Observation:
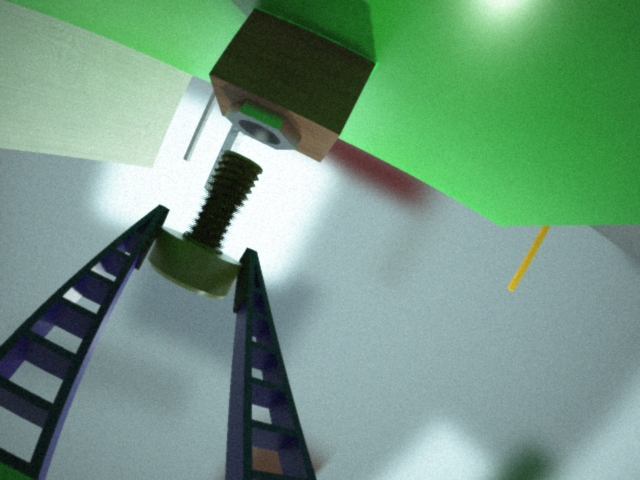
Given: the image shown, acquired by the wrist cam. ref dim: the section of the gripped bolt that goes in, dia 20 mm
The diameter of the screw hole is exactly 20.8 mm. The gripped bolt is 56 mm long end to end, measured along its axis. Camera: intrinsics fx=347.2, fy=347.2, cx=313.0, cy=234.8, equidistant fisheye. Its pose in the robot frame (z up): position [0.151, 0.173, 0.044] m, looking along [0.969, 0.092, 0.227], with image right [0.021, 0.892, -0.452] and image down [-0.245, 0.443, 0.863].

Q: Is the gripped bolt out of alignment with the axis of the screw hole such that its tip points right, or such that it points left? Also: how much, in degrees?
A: 0 degrees

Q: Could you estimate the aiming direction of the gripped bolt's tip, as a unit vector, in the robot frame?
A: [0.31, -0.01, -0.95]

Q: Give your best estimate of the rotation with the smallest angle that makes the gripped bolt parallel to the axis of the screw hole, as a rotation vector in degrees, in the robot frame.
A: [0, 1, 0]
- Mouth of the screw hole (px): x=259, y=132
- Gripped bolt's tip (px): x=244, y=160
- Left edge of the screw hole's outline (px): x=238, y=121
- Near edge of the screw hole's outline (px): x=262, y=126
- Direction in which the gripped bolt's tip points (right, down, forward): [0.43, -0.90, 0.08]
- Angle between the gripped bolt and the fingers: 63 degrees
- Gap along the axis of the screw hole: 14 mm
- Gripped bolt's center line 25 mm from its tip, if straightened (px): x=217, y=212
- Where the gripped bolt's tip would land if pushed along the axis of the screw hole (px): x=259, y=132
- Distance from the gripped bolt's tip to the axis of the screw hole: 0 mm
